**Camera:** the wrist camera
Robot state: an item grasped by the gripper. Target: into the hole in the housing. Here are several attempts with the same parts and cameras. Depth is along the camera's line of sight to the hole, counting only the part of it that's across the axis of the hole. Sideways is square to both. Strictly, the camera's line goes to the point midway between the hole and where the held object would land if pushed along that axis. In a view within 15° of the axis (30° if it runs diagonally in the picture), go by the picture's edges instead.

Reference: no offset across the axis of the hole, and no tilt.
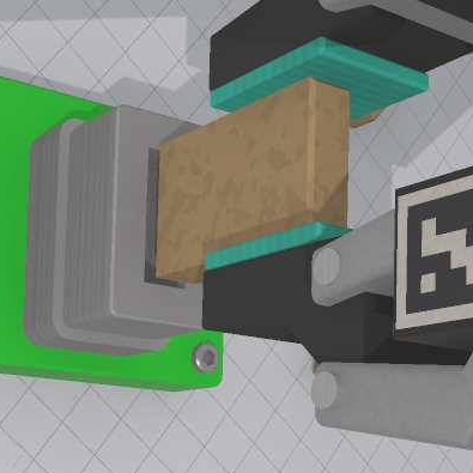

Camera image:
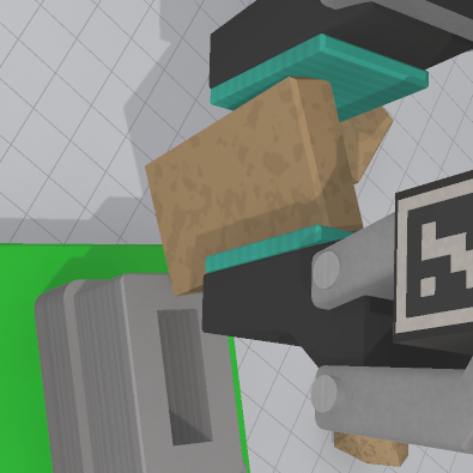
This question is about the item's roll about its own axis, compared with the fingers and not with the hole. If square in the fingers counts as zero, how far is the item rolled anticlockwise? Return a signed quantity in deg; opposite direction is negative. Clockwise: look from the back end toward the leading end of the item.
14

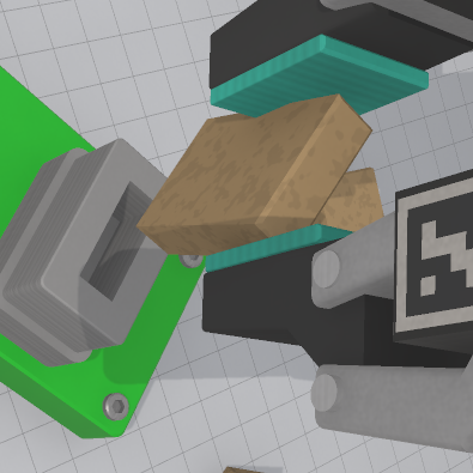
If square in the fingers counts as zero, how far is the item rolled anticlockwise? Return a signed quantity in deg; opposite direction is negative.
-29
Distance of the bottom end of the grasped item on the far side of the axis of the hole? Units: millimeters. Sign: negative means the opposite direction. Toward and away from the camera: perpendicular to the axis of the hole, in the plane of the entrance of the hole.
-3.6

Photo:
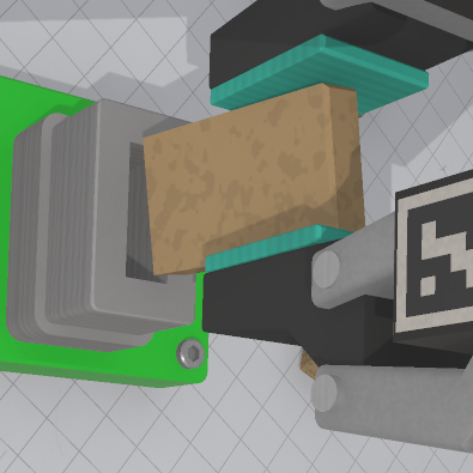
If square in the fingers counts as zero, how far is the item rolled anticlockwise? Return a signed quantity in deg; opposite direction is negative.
10
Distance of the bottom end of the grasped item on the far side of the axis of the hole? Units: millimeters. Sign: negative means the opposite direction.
0.0

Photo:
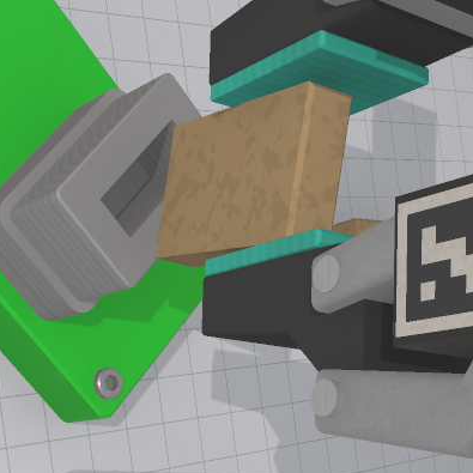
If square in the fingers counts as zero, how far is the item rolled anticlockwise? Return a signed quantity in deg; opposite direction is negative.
-4

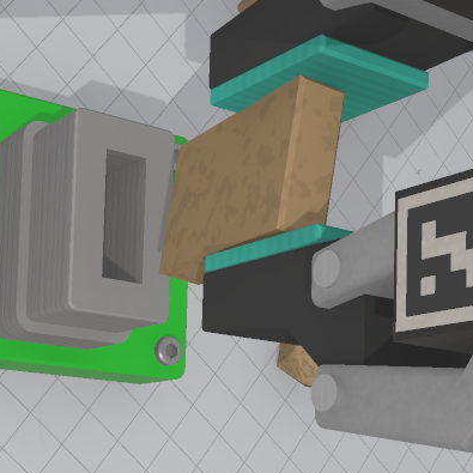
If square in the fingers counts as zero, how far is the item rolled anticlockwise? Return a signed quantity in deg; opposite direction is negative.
-8
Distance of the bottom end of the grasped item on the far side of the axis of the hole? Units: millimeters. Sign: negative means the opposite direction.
3.0

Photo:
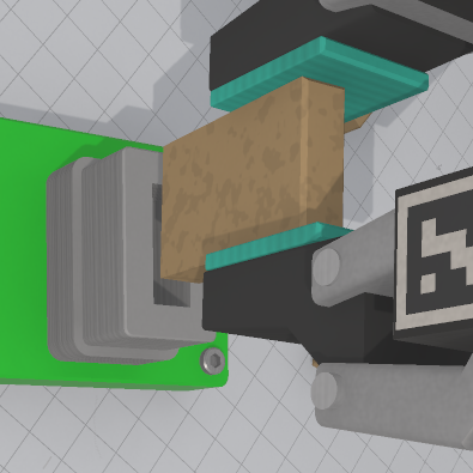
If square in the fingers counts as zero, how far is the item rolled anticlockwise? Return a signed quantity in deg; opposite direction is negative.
1
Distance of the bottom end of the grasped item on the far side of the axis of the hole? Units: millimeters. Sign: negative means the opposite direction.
-11.2

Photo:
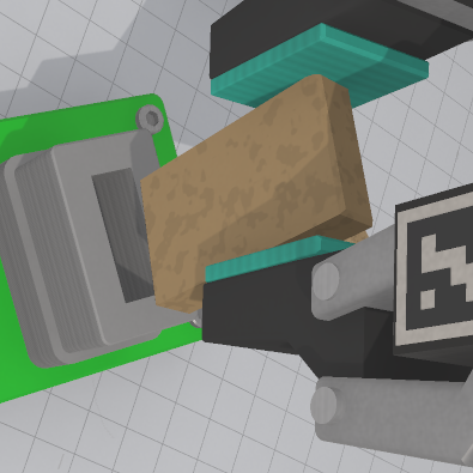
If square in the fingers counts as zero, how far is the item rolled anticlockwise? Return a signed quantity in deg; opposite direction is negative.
-2
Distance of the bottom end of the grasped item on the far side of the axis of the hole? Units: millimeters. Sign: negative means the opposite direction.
-3.9
